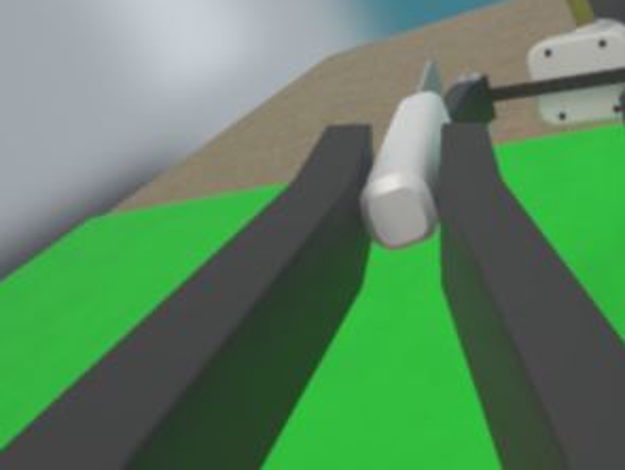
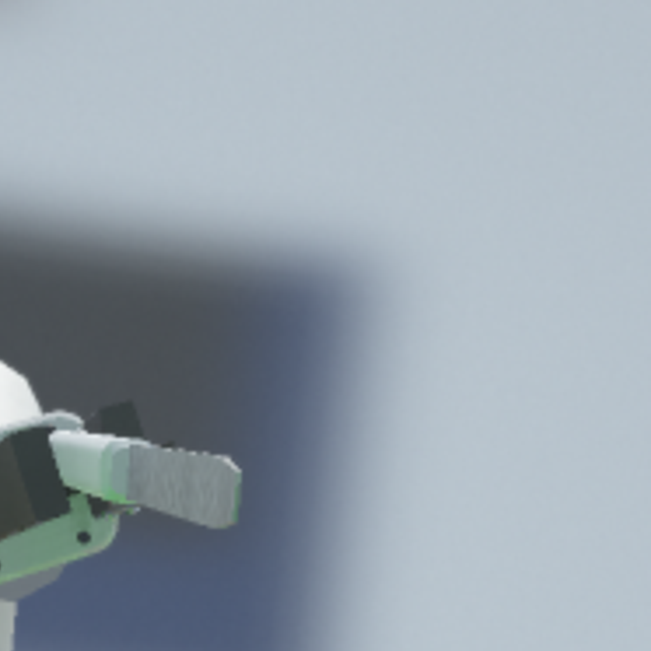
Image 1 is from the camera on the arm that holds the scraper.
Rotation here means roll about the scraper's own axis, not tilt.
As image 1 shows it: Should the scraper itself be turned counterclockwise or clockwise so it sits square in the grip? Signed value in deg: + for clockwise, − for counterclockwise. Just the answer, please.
19
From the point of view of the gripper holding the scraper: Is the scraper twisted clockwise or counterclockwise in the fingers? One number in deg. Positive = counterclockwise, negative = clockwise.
19
